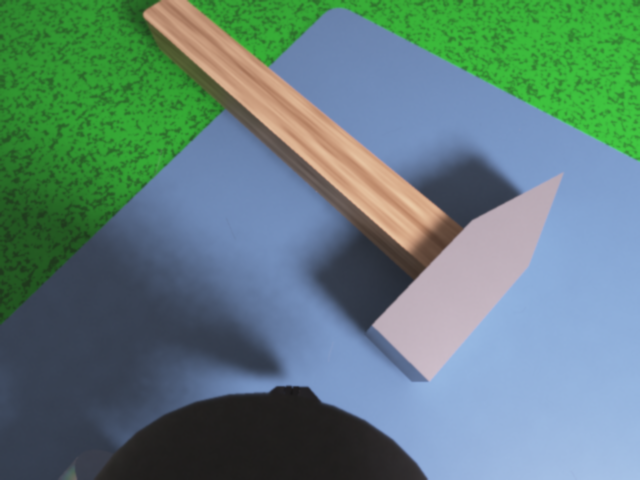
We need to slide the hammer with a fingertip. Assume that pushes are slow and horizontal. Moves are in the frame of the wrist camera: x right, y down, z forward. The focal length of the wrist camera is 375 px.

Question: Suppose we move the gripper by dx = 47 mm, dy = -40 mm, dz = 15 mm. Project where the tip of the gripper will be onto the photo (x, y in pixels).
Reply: [414, 273]

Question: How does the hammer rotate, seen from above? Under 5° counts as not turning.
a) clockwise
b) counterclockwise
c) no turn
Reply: c

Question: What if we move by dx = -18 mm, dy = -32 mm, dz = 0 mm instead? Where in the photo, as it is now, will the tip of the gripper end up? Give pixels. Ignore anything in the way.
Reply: [242, 302]

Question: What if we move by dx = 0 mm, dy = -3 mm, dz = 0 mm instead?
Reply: [292, 382]

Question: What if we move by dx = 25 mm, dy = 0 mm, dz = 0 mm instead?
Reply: [364, 391]

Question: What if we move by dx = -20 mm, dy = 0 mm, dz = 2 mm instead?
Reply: [238, 389]
